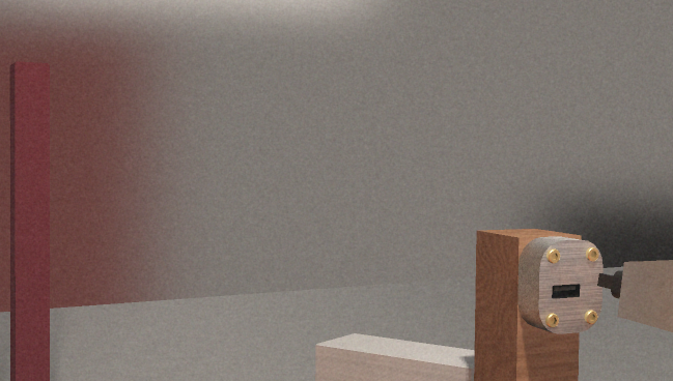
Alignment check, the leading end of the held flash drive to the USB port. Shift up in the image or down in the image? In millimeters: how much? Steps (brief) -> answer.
Tip at (612, 281), USB port at (566, 291)
Gap along the axis ≈ 27.0 mm
Pushed straight in, it lands at (566, 271)
Its miss has a component of 19.1 px up in the image
Scale that way ≈ 2.71 px/mm
Offset = 19.1 / 2.71 = 7.0 mm
=> down, 7.0 mm

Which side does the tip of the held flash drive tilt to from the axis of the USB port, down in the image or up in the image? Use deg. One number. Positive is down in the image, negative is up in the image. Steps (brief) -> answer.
Tip at (612, 281)
10 mm back along its center line: (629, 285)
If it were straight, that would be at (631, 285)
The difference has a component of 0.3 px down in the image
At about 3.01 px/mm, that's 0.3 / 3.01 = 0.1 mm
Its back end leans asin(0.1 / 10) = 1° that way, so its tip points up in the image
=> -1

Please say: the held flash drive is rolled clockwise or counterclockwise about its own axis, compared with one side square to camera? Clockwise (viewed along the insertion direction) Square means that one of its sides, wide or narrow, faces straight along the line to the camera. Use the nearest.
counterclockwise

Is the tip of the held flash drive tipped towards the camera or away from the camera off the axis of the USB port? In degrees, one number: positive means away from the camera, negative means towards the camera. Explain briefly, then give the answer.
If it were straight, the held flash drive would be seen about 39° from end-on
It's seen about 36° from end-on
Its back end leans 39 - 36 = 3° towards the camera, so its tip points away from the camera
=> 3

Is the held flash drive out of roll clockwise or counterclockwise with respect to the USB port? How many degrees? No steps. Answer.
clockwise, 10 deg
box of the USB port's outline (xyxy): [551, 283, 580, 299]
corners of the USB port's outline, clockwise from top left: (552, 285), (580, 283), (579, 296), (551, 299)
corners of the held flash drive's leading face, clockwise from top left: (598, 272), (627, 277), (625, 290), (596, 285)
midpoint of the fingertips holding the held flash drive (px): (654, 294)
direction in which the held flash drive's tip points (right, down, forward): [-0.41, -0.04, 0.91]
